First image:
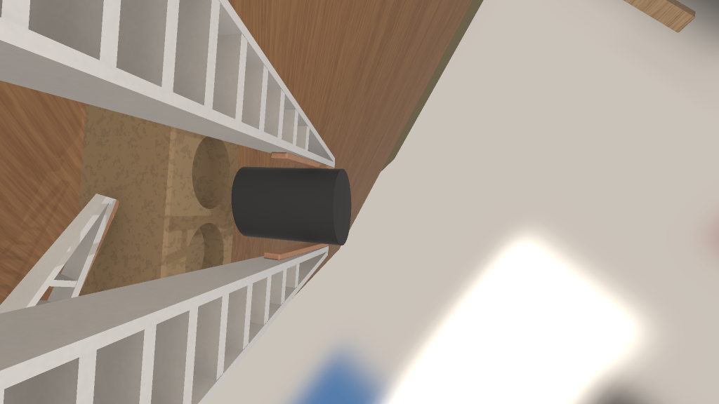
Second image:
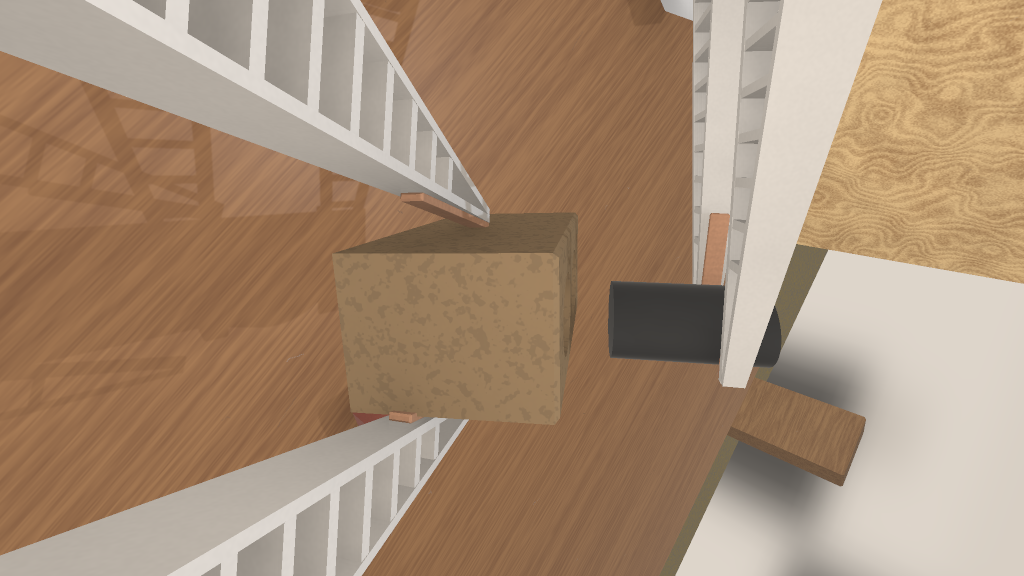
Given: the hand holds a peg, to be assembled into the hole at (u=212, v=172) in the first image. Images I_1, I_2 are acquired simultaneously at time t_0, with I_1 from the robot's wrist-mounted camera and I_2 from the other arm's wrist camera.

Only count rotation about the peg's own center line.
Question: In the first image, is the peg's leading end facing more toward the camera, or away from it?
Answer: away

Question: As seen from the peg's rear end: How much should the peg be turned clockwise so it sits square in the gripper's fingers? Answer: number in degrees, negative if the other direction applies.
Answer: +14

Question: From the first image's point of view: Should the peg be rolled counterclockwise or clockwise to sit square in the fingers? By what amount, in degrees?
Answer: clockwise, 14 degrees
